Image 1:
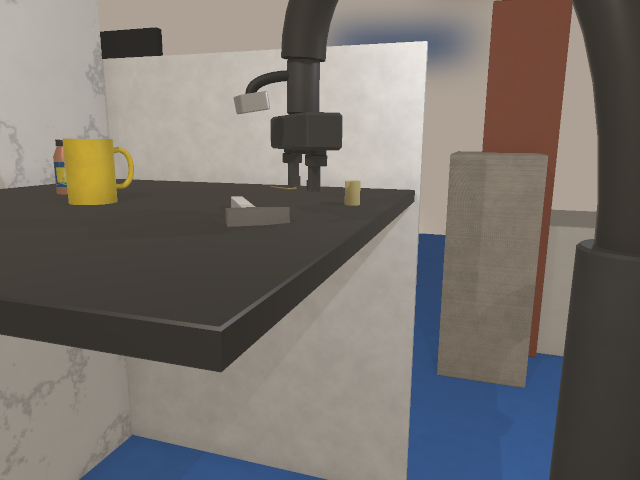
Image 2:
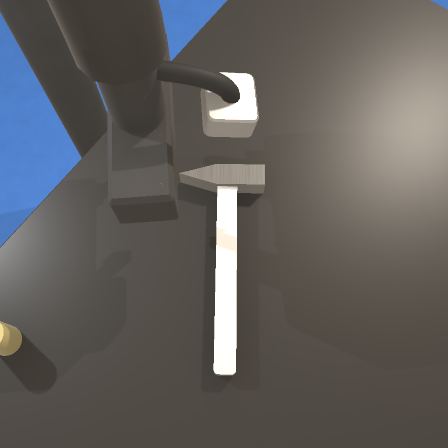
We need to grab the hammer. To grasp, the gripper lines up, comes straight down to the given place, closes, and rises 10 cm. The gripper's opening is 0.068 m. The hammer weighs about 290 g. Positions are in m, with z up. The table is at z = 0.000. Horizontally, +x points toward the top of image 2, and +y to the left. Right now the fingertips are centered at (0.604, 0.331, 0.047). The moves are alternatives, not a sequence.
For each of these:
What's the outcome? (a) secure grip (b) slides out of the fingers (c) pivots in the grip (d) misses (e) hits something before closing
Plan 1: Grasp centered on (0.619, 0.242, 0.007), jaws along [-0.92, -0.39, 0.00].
a
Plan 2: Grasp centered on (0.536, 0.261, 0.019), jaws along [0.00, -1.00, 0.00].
d
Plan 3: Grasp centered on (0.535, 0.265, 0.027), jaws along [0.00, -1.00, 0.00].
d
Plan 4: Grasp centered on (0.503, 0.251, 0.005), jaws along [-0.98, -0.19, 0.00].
e
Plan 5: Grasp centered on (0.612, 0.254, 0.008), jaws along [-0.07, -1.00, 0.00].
e
